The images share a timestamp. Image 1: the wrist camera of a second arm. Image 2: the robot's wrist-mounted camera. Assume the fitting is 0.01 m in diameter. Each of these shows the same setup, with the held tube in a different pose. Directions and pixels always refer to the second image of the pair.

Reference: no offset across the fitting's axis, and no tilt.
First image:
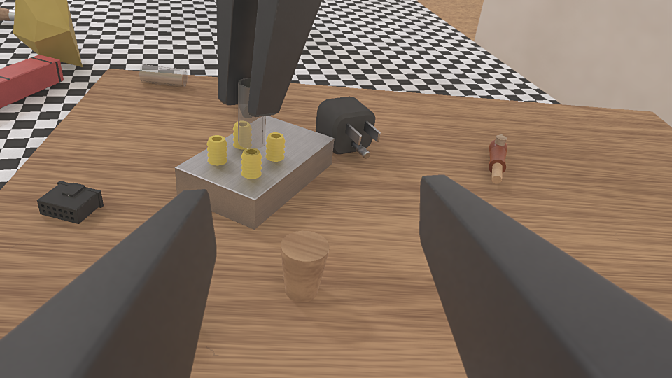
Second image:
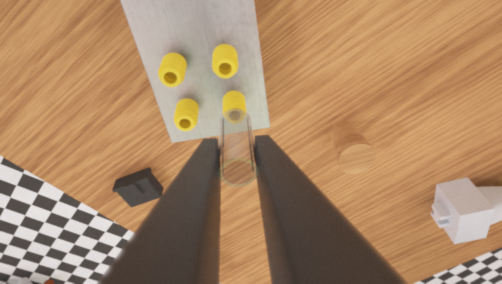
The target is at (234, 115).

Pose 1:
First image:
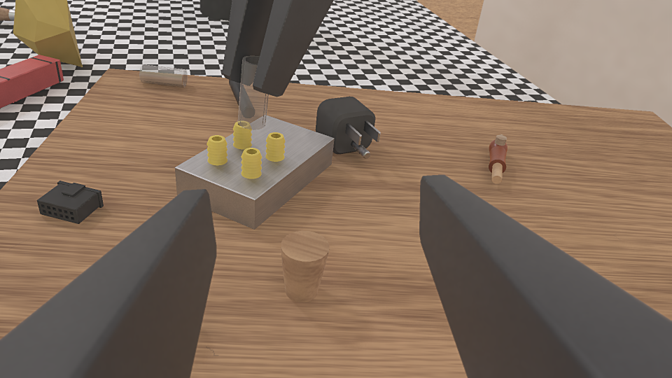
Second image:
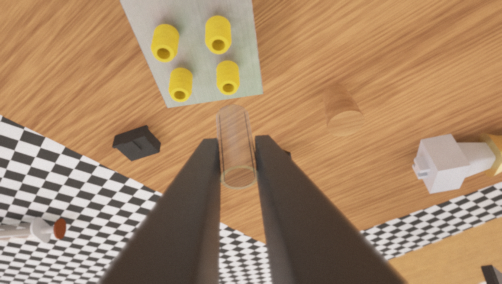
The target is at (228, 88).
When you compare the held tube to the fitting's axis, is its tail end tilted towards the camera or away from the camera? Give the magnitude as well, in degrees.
3.3 degrees towards

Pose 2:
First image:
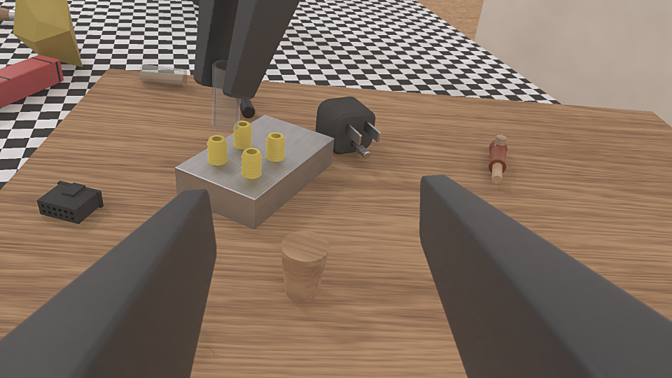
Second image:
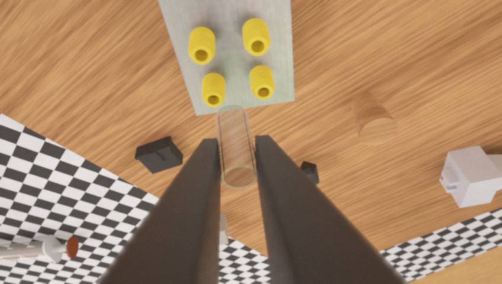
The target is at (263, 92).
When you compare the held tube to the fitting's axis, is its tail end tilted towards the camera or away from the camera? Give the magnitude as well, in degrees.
0.3 degrees away

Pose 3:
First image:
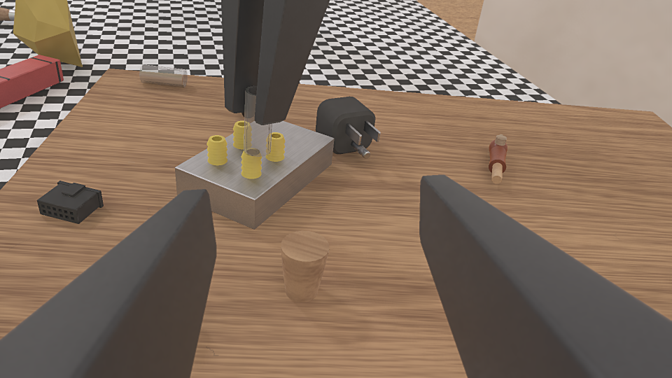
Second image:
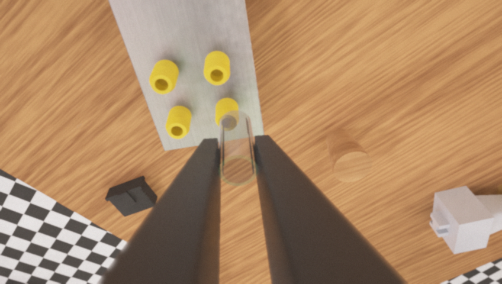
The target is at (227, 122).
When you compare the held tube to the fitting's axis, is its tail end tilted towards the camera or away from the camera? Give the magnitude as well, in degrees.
1.6 degrees towards
